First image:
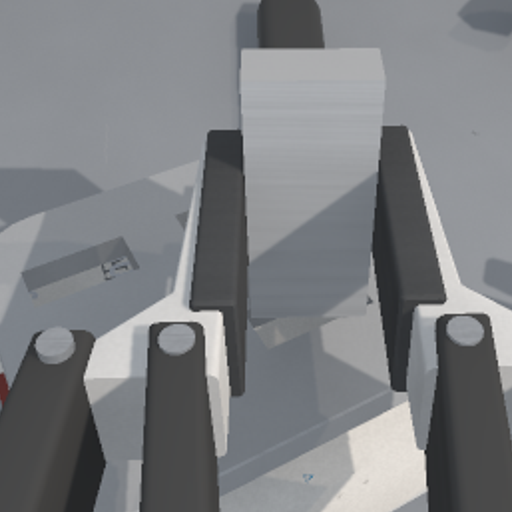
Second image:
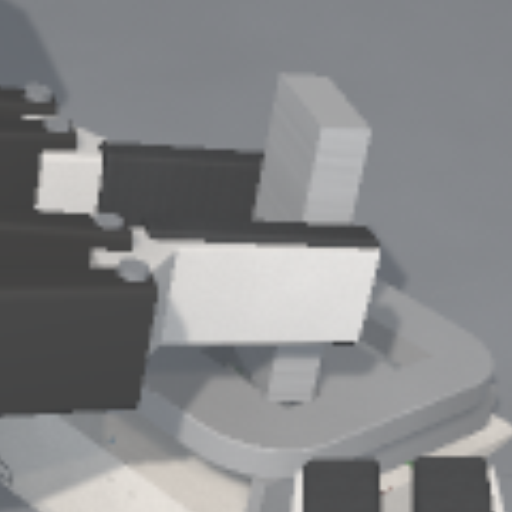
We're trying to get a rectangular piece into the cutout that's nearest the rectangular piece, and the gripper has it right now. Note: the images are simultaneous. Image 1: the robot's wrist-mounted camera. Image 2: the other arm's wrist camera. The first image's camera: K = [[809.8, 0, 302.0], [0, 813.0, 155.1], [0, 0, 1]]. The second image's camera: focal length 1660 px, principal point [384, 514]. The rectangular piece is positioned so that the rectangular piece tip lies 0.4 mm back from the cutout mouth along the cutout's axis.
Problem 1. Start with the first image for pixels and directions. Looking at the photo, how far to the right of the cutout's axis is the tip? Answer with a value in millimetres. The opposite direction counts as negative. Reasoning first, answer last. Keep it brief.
Tip at [307, 299], cutout at [308, 307]
Gap along the axis ≈ 0.4 mm
Pushed straight in, it lands at [307, 300]
Its miss has a component of 0.9 px to the left
Scale that way ≈ 5.24 px/mm
Offset = 0.9 / 5.24 = 0.2 mm
=> -0.2
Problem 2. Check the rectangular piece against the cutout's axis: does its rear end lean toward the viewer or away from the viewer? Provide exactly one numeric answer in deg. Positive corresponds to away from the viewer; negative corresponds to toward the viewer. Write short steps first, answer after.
Tip at [307, 299]
50 mm back along its center line: [311, 78]
If it were straight, that would be at [306, 74]
The difference has a component of 4.0 px toward the viewer
At about 3.46 px/mm, that's 4.0 / 3.46 = 1.2 mm
Its rear end leans asin(1.2 / 50) = 1° that way, so its tip points away from the viewer
=> -1
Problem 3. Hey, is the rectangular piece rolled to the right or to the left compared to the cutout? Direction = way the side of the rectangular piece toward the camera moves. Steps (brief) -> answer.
Across its tip, its midline runs from [251, 300] to [363, 297]
Matched to the cutout, that would run from [258, 320] to [355, 278]
So it's rolled about 28° to the left
=> Left
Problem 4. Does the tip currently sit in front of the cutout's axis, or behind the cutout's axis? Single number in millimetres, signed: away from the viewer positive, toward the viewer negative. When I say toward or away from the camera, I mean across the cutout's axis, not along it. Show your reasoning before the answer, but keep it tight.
The first image: tip at [307, 299], cutout at [308, 307]
The second image: tip at [270, 369], cutout at [261, 371]
Let g be the gap along the axis, d the offset away from the first image's camera, and s the offset to the right in the first image
s ≈ -0.2 mm
In the first image it looks 1.5 mm out along the axis: 0.67 g + 0.74 d = 1.5
In the second image it looks 1.5 mm across the axis (right is positive): 0.92 d + 0.38 s = 1.5
Solving: g = 0.3 mm, d = 1.7 mm
=> 1.7
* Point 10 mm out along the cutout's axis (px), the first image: [308, 269]
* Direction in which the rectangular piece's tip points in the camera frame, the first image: [-0.01, 0.78, 0.62]
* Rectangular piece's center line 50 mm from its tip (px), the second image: [321, 115]
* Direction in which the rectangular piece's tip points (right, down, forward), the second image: [-0.21, 0.80, 0.56]
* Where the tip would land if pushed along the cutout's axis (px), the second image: [269, 371]
